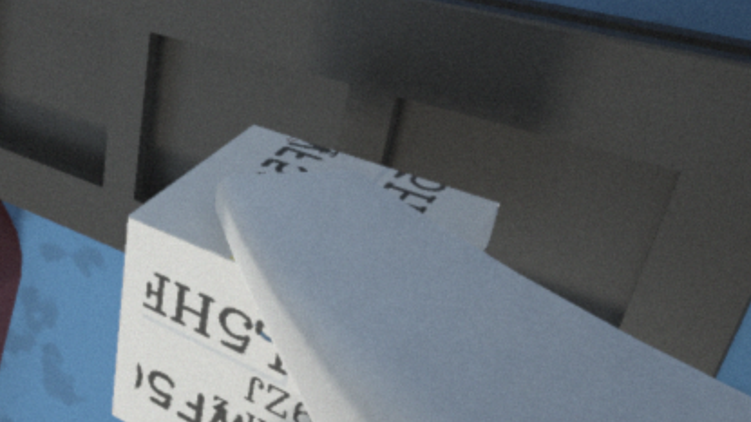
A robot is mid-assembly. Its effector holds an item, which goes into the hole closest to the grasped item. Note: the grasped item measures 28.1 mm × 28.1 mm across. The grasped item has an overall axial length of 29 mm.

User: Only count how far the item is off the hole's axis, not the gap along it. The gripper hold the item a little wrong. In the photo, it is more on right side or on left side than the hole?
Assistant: Left side
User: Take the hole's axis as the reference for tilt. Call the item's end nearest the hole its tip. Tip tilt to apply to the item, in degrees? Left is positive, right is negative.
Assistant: +2°
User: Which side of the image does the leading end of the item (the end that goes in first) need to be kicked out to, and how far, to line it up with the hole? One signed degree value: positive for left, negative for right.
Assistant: 2°
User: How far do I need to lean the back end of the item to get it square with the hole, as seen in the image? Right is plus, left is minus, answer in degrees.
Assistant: 2°
